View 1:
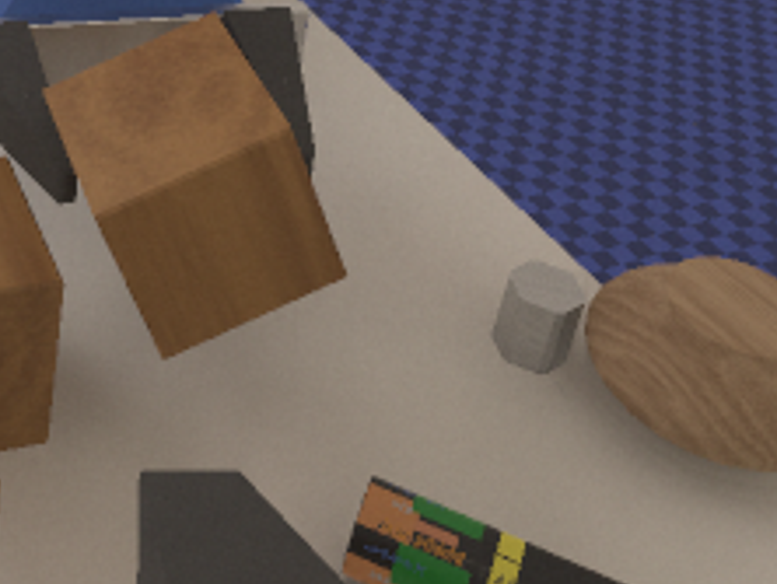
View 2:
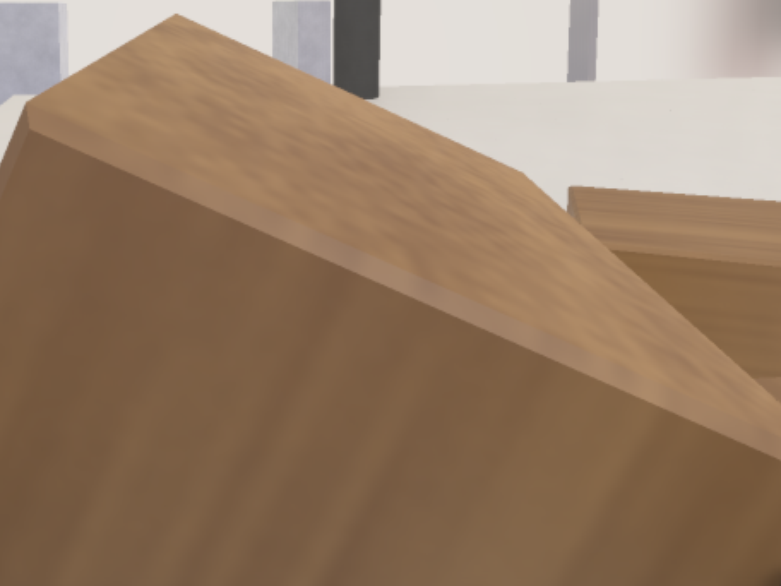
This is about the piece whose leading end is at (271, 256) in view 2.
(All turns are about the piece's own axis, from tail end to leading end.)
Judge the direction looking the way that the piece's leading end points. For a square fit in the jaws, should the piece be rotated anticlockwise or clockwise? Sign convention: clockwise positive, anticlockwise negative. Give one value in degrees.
-24.9
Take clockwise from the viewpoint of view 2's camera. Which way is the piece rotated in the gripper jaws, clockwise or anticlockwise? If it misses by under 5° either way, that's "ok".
Clockwise
